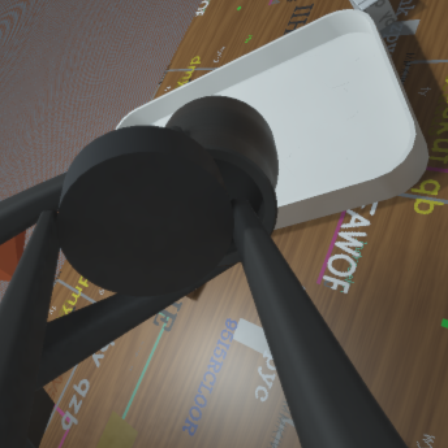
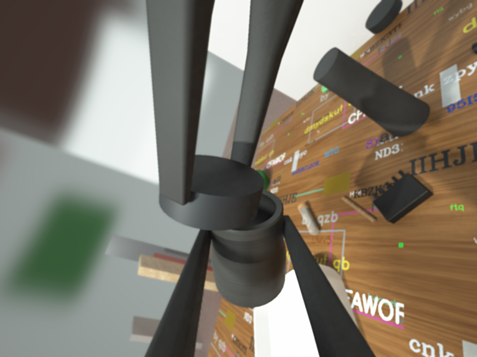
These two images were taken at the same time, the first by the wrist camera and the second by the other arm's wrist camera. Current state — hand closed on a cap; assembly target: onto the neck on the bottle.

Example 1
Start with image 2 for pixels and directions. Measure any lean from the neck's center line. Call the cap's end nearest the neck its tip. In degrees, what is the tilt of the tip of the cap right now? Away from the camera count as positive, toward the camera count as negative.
-5°
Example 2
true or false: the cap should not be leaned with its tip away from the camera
false
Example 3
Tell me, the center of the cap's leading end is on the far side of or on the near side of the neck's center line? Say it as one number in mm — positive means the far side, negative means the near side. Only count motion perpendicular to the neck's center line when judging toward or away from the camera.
-9
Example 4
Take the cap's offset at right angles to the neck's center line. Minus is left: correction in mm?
17 mm
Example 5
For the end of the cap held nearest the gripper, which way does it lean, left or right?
right
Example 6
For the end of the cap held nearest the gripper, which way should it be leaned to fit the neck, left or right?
left
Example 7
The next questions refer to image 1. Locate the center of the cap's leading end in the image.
[142, 196]
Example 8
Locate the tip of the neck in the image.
[208, 209]
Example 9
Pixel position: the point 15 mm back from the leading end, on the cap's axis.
[145, 229]
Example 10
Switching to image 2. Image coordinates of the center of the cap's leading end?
[210, 201]
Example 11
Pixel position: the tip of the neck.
[245, 205]
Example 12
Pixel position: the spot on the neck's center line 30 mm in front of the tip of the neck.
[241, 153]
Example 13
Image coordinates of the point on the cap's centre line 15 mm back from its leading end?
[214, 171]
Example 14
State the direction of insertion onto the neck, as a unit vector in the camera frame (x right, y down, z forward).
[0.07, 0.87, 0.49]
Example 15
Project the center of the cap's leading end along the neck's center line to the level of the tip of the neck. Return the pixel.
[213, 220]
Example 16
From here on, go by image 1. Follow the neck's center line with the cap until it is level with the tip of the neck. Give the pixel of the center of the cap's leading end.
[150, 180]
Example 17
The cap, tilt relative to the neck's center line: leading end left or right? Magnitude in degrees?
left, 15°
